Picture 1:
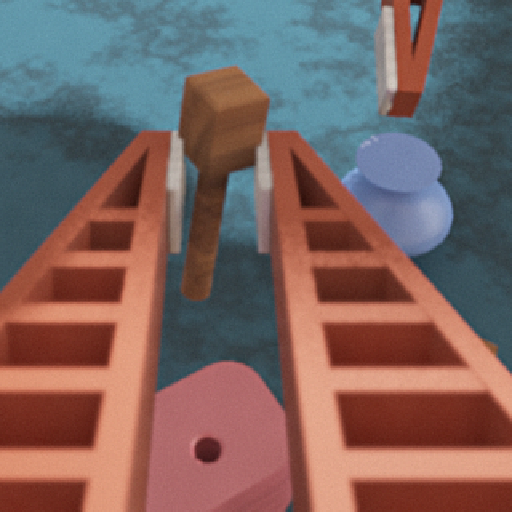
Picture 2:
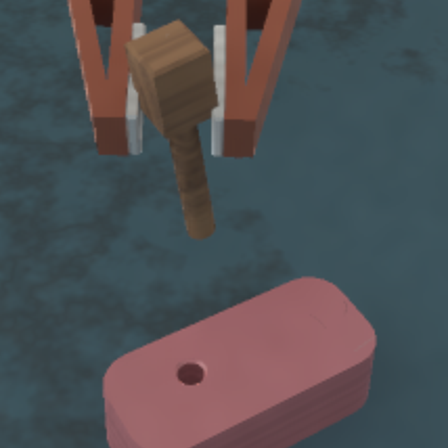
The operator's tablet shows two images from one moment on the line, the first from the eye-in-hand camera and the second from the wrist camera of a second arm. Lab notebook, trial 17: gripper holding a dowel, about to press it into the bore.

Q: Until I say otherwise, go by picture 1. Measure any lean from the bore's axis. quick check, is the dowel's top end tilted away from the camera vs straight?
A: yes

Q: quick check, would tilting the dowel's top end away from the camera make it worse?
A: yes

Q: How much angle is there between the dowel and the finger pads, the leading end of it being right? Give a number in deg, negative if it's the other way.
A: -7.4
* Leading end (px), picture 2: [201, 228]

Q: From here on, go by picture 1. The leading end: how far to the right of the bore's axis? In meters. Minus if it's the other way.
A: -0.0015

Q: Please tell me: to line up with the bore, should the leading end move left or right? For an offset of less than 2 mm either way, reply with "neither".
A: neither
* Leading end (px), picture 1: [195, 289]

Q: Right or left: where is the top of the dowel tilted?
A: right

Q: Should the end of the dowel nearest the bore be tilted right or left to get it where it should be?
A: right
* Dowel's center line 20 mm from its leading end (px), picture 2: [182, 129]
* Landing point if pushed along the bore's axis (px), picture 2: [199, 381]
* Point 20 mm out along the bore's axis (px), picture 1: [206, 366]
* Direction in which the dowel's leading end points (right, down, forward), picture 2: [0.07, 0.75, 0.66]
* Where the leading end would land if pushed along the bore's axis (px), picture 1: [198, 437]
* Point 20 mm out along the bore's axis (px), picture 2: [190, 286]

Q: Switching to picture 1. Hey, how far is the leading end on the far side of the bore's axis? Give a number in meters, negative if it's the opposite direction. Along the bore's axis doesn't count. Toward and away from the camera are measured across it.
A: 0.0019

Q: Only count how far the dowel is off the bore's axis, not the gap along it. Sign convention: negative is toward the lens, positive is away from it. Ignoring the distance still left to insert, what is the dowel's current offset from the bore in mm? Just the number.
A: 1.9
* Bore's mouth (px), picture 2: [190, 371]
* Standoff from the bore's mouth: 0.0342 m
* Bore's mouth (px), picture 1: [207, 448]
